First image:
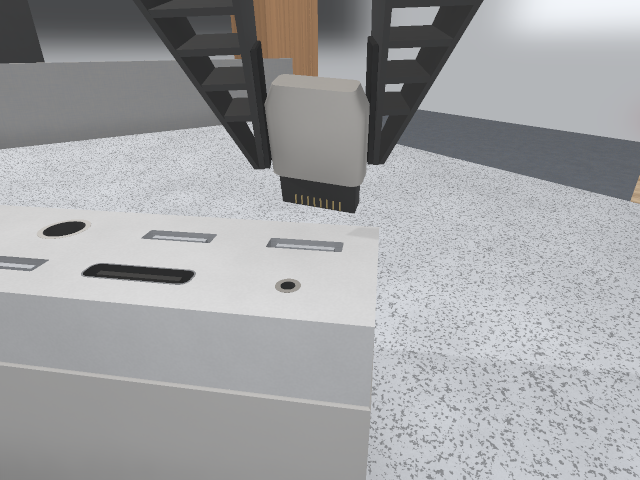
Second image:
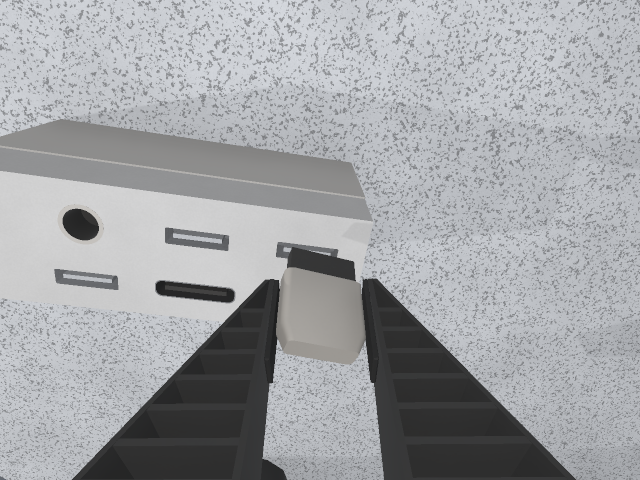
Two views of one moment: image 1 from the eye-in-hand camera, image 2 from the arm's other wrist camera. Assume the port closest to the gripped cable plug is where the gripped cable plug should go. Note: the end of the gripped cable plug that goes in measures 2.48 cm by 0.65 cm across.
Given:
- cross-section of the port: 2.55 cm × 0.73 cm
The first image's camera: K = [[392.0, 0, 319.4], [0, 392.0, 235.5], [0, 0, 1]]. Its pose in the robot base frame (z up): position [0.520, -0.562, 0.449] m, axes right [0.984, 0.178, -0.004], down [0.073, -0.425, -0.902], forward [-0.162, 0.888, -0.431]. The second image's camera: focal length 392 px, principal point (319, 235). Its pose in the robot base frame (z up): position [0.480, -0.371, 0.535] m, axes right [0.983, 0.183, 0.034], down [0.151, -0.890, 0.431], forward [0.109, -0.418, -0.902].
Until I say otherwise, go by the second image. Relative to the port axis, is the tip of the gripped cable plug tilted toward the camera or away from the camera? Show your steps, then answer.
Tip at (321, 259)
30 mm back along its center line: (321, 326)
If it were straight, that would be at (324, 305)
The difference has a component of 22.7 px away from the camera
At about 2.54 px/mm, that's 22.7 / 2.54 = 8.9 mm
Its rear end leans asin(8.9 / 30) = 17° that way, so its tip points toward the camera
=> Toward

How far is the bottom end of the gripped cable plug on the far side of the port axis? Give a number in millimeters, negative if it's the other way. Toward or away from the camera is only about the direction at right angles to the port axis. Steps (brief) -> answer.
The second image: tip at (321, 259), port at (307, 253)
The first image: tip at (320, 202), port at (305, 244)
Let g be the gap along the axis, d the offset away from the second image's camera, and s the offset to the right in the second image
s ≈ 5.5 mm
In the second image it looks 2.4 mm out along the axis: 0.47 g + 0.88 d - 0.03 s = 2.4
In the first image it looks 14.1 mm out along the axis: 0.89 g - 0.45 d = 14.1
Solving: g = 13.6 mm, d = -4.4 mm
=> -4.4

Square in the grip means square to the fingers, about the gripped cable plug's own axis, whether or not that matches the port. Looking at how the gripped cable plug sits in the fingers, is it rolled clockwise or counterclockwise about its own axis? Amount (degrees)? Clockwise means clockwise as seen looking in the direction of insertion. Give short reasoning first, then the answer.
Across its tip, its midline runs from (289, 252) to (351, 266)
Square in the fingers, that would run from (288, 259) to (353, 259)
So it's rolled about 19° clockwise
=> Clockwise, 19 deg

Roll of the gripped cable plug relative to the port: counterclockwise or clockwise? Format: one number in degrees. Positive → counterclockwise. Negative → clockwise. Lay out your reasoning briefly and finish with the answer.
Across its tip, its midline runs from (289, 252) to (351, 266)
Matched to the port, that would run from (288, 255) to (352, 263)
So it's rolled about 9° clockwise
=> -9

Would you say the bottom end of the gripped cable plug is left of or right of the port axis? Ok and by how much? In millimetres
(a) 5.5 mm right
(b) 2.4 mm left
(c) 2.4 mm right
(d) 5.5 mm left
a

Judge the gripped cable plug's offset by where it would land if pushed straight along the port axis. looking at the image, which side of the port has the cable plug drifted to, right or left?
right

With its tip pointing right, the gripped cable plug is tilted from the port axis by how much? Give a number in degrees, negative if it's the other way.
2

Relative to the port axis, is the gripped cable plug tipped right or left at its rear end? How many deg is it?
Left, 2 deg

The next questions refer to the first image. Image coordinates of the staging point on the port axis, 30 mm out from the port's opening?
(303, 156)

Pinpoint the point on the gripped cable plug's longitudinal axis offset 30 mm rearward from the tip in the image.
(317, 117)

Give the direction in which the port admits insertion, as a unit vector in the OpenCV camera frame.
[0.00, 0.90, 0.43]

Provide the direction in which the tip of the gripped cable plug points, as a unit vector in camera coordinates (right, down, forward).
[0.04, 0.73, 0.68]

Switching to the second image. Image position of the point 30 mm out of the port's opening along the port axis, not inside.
(307, 293)

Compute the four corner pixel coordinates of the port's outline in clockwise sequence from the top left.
(277, 241), (338, 249), (335, 264), (275, 257)

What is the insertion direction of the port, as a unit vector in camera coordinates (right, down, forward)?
[-0.03, -0.43, 0.90]

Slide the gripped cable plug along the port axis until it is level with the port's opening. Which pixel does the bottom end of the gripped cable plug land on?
(319, 243)

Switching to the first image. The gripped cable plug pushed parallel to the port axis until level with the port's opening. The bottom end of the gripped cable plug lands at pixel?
(320, 238)

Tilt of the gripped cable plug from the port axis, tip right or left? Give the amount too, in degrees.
Right, 2 deg

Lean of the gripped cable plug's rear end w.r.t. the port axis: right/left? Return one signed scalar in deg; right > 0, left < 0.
-2
